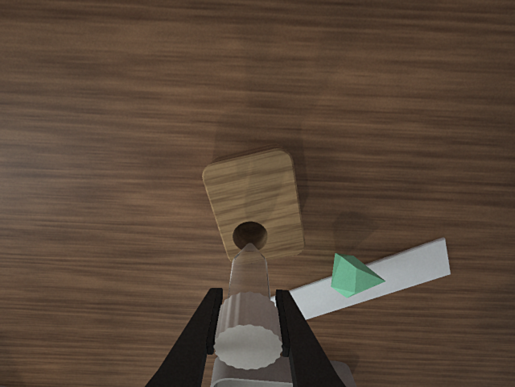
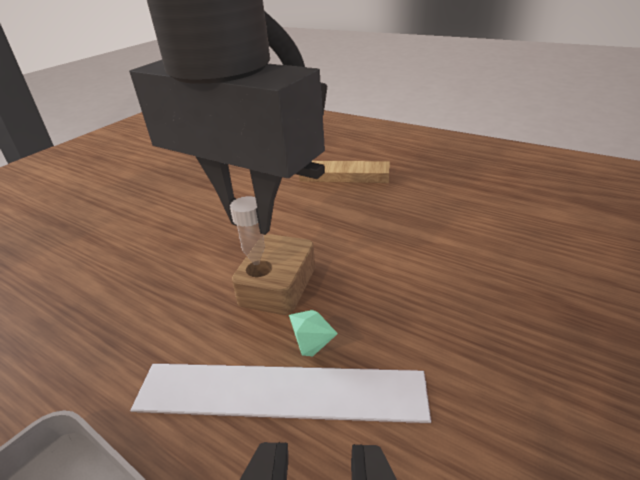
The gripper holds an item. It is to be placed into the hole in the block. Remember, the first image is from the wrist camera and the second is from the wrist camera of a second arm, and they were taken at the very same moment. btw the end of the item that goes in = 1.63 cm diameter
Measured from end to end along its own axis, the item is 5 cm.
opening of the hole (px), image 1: (250, 237)
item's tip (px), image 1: (250, 246)
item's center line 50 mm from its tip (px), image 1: (248, 347)
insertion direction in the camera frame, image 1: [0.02, -0.36, 0.93]
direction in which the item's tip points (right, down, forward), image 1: [0.01, -0.36, 0.93]
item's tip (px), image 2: (256, 263)
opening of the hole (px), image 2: (259, 268)
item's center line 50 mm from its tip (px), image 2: (245, 204)
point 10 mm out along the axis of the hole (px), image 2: (257, 257)
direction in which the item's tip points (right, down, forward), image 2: [0.06, 0.81, 0.58]
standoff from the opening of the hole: 6.1 mm
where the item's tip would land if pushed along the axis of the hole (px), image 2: (257, 269)
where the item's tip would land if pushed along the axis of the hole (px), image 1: (250, 239)
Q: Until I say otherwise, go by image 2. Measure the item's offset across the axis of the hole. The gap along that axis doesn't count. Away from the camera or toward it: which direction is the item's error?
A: Toward the camera.
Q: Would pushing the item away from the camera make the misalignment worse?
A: No
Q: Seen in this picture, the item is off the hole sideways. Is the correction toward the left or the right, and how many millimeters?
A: Toward the right, 1.3 mm
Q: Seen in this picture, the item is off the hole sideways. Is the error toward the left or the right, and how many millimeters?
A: Toward the left, 1.3 mm
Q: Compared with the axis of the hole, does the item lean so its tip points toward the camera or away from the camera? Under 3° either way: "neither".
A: neither
